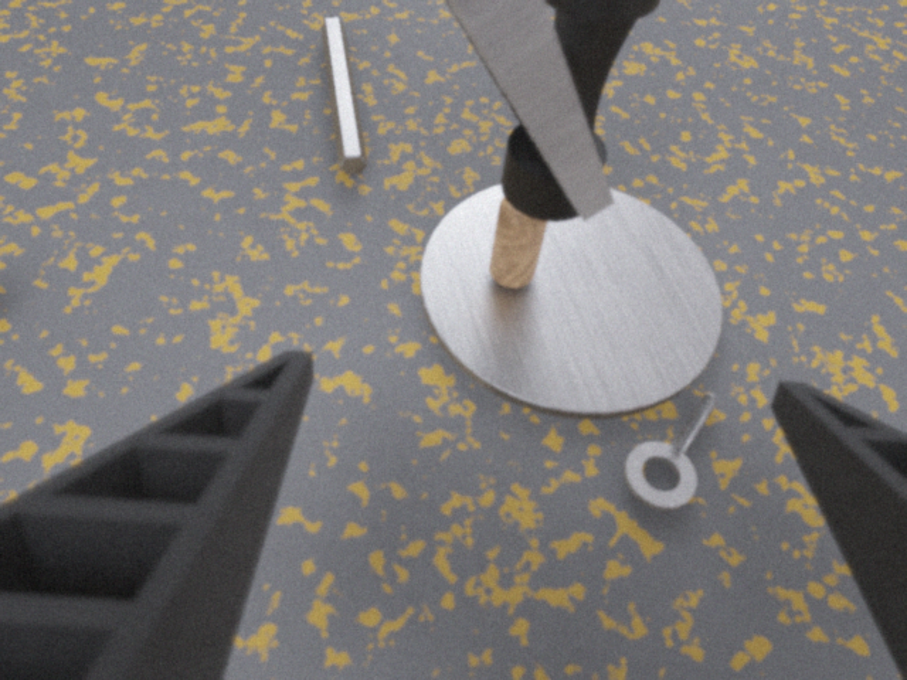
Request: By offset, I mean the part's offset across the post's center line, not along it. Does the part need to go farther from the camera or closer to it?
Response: Farther from the camera, by 12.0 mm.

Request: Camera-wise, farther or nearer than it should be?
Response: Nearer

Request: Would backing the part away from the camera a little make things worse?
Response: No

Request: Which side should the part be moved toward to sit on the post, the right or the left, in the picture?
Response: left

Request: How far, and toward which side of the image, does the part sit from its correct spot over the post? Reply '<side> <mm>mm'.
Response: right 4.2mm

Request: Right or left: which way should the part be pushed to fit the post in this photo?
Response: It should be pushed to the left.
